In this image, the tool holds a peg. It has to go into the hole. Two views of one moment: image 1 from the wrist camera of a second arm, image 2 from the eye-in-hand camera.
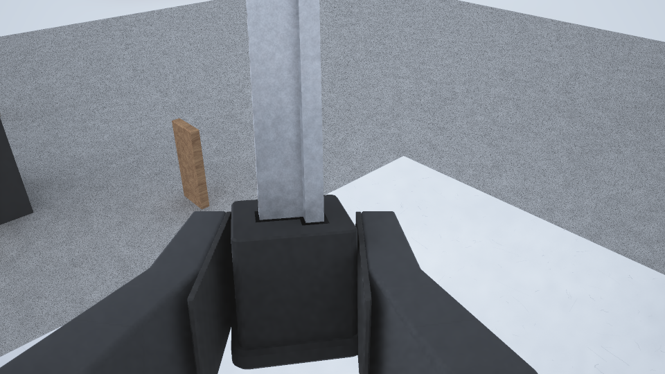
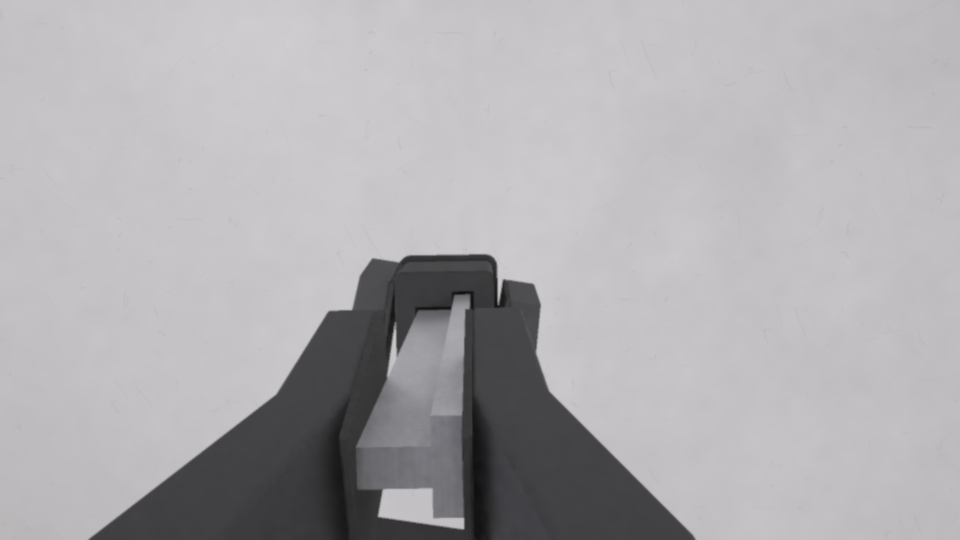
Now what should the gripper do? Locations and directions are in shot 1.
It's lined up and straight, so guide it straight in.
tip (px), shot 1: (289, 213)
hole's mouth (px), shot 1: (289, 214)
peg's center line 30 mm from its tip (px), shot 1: (283, 58)
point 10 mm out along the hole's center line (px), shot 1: (287, 165)
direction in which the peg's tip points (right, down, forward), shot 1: [0.02, 0.96, 0.28]
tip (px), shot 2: (444, 320)
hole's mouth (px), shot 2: (444, 320)
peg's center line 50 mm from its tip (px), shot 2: (431, 375)
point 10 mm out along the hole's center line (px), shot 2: (442, 328)
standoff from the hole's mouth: 0.1 mm
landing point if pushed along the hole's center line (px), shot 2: (444, 320)
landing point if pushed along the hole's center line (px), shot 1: (289, 214)
